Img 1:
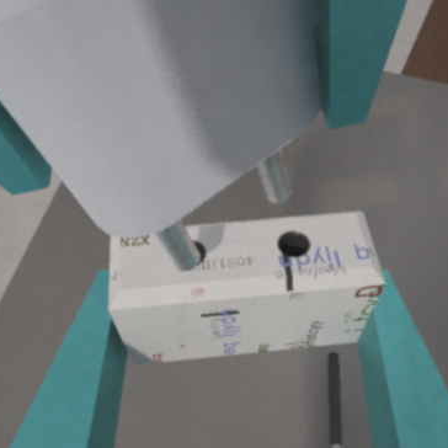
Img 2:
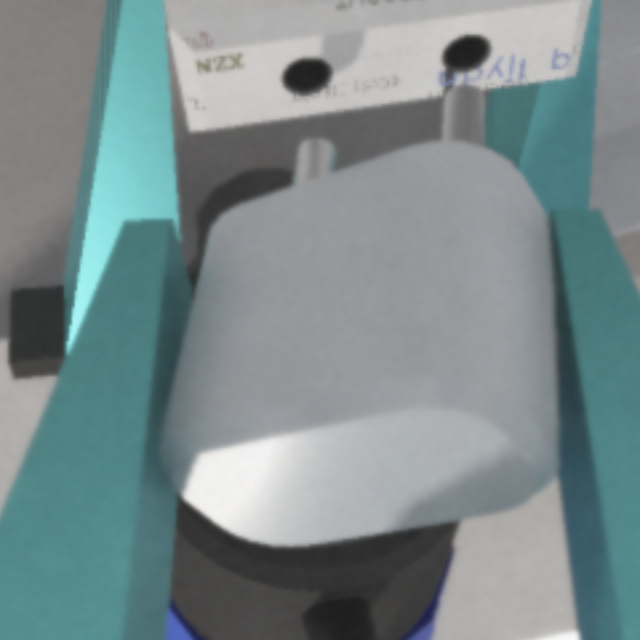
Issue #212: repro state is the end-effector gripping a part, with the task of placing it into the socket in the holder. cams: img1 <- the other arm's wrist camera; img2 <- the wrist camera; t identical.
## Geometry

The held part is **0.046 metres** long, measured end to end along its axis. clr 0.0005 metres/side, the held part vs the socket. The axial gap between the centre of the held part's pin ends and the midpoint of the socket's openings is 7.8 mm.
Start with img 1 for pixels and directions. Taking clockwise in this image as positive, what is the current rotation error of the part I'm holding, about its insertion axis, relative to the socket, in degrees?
-28°

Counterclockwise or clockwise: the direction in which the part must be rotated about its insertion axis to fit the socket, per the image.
clockwise

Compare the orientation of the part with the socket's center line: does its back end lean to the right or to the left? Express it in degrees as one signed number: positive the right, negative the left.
-16

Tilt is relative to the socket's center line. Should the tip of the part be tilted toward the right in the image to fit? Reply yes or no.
no

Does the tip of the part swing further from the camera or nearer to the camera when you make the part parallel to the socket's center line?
Further

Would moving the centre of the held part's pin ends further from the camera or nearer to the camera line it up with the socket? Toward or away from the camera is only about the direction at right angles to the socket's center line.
Further

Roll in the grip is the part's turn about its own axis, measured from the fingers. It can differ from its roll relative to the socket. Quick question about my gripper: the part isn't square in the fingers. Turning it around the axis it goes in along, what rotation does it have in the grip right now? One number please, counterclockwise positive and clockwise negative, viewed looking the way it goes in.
28°

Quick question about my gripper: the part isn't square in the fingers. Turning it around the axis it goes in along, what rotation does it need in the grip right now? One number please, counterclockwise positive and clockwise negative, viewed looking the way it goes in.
-28°

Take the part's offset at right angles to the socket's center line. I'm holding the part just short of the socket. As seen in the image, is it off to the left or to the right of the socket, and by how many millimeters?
To the left, 1.2 mm

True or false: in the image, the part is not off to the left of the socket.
False
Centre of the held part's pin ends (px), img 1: (235, 228)
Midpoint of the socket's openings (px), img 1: (242, 248)
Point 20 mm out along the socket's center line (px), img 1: (242, 166)
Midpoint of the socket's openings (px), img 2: (387, 65)
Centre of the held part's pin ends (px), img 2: (389, 123)
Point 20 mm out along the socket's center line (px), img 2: (424, 195)
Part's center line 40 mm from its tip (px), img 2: (355, 424)
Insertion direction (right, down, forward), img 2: [-0.18, -0.81, 0.56]
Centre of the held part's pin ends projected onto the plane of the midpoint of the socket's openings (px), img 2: (375, 75)
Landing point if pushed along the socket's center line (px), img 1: (235, 255)

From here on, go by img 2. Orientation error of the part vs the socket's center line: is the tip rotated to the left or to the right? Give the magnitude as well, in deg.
Right, 14°

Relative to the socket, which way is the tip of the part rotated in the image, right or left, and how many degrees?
Right, 14 degrees
